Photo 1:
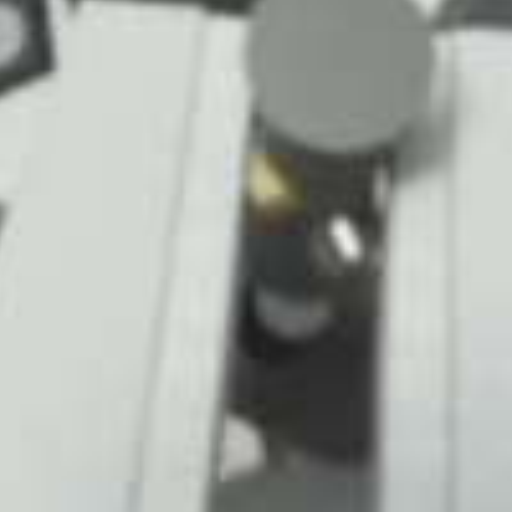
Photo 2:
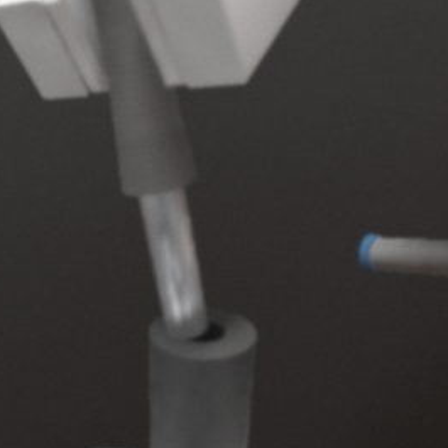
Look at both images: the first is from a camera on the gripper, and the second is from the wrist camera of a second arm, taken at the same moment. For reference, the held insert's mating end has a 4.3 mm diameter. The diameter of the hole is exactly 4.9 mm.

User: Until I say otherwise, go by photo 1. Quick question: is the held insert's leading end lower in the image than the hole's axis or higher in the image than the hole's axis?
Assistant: higher
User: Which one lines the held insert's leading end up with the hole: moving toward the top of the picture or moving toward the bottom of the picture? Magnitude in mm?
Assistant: 1 mm down
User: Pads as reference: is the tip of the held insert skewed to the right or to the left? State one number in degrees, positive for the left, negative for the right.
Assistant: 1.6
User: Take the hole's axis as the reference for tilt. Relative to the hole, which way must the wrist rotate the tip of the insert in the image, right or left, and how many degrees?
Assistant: Right, 10.0 degrees
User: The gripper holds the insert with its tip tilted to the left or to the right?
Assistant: The tip is tilted to the left.
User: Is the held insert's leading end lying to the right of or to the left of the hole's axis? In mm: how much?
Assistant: 1 mm right
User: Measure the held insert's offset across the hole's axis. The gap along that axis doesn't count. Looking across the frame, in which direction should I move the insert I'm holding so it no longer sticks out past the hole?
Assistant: To the left.
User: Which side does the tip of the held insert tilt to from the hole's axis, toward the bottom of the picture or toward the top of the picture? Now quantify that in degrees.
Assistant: 4.0 degrees down
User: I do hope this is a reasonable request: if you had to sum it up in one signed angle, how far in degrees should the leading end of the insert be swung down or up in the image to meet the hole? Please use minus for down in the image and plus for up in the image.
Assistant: +4.0°
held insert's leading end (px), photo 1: (295, 296)
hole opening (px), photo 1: (274, 318)
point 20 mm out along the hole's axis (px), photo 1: (208, 261)
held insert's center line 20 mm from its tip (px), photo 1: (312, 203)
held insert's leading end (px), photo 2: (187, 329)
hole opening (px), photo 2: (202, 331)
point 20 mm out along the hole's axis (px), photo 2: (209, 133)
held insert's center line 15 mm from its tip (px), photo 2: (160, 187)
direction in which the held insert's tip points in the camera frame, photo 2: [0.18, 0.85, 0.49]
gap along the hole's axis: 0 mm
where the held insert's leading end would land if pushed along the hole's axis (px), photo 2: (187, 333)
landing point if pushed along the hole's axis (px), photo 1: (297, 298)
